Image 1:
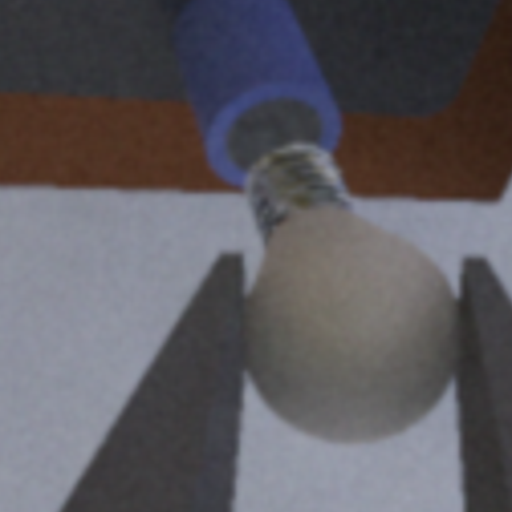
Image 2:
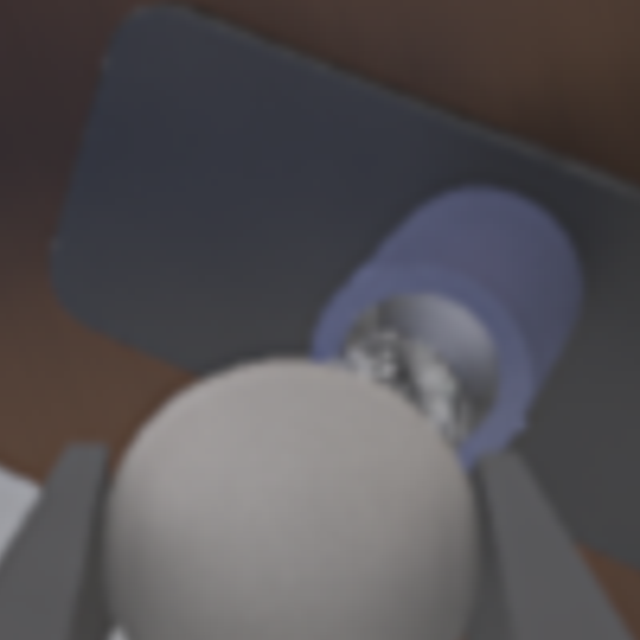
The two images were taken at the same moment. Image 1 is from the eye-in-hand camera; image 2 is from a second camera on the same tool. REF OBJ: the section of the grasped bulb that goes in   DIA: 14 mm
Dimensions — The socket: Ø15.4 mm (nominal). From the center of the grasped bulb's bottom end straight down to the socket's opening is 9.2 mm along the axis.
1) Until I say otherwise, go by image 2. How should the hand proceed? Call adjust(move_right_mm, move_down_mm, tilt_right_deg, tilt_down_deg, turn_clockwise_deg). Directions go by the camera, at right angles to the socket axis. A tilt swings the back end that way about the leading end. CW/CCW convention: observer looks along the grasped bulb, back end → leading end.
adjust(0.0, 0.0, 0, 0, 0)
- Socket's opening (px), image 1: (274, 137)
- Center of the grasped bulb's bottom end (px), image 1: (289, 177)
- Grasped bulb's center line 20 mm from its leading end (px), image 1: (327, 274)
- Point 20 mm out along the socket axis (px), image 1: (309, 227)
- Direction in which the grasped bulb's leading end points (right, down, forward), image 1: [-0.28, -0.67, 0.68]
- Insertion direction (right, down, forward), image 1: [-0.28, -0.68, 0.68]
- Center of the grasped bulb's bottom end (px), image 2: (394, 405)
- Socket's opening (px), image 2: (419, 372)
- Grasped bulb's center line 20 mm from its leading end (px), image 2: (331, 493)
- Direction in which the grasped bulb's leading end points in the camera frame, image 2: [0.31, -0.34, 0.89]
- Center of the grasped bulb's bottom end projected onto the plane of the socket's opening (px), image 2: (419, 371)
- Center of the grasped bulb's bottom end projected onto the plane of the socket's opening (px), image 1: (274, 137)
